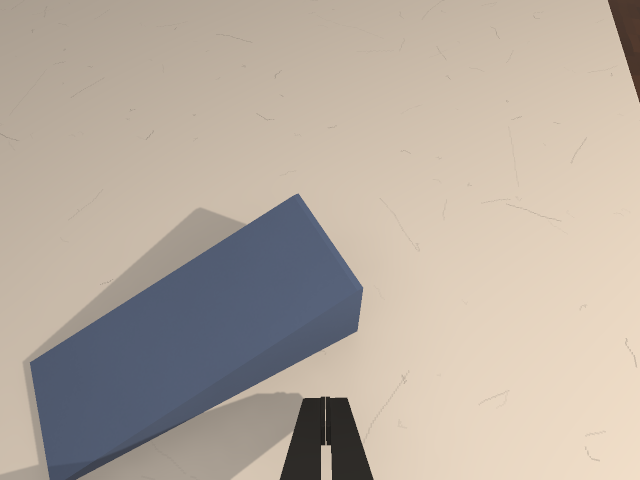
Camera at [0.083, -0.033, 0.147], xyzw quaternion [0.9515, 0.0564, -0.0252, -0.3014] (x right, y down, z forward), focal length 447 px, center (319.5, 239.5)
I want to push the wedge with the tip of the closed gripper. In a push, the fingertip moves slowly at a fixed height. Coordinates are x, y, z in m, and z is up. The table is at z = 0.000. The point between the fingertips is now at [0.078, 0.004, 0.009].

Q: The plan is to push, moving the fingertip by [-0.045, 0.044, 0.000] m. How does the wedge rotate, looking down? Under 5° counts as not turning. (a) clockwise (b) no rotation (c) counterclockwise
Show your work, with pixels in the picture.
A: The push goes from [325, 405] to [216, 267].
In the picture, it goes mostly up.
The center of mass is at [231, 316].
The push's line passes right of the center of mass.
Pushing up, right of the center of mass, turns it counterclockwise.
Answer: c
